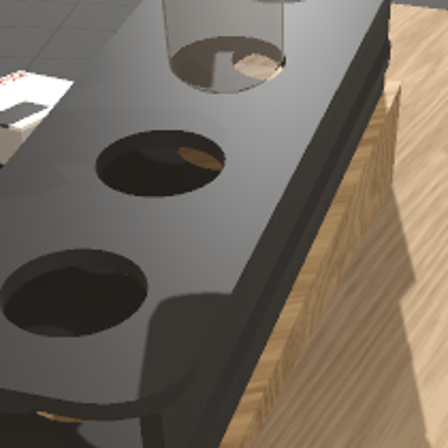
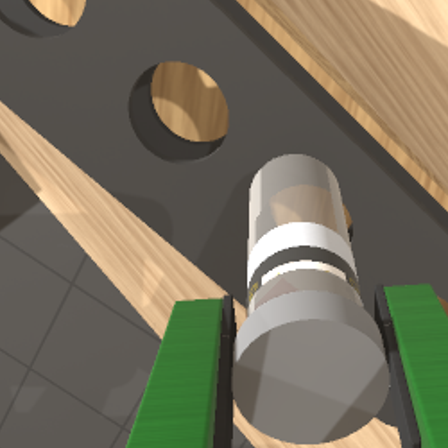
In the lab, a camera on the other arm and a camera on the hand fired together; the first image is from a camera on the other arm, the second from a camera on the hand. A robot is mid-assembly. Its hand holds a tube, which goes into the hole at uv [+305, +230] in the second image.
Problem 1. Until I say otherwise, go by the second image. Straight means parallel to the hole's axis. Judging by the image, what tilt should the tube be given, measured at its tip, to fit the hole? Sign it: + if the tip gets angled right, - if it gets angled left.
9°
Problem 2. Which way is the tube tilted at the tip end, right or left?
Left
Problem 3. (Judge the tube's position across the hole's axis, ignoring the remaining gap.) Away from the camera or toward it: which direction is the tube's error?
Toward the camera.
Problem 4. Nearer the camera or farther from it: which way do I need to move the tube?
Farther from it.
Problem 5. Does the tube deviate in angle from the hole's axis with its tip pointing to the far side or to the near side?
near side
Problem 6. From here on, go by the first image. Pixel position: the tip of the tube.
(226, 60)
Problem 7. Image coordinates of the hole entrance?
(160, 162)
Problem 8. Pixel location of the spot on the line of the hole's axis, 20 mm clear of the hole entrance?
(148, 24)
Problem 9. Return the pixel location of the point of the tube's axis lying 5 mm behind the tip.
(224, 28)
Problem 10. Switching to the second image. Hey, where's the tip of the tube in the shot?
(294, 195)
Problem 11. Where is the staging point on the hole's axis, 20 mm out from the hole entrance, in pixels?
(295, 270)
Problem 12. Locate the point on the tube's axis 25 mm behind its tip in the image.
(300, 259)
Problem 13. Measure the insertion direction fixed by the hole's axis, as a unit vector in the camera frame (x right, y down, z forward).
[0.05, -0.50, 0.86]
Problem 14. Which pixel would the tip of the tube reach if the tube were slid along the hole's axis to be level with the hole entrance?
(301, 175)
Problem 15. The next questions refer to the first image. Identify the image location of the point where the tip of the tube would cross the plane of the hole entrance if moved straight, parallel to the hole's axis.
(228, 140)
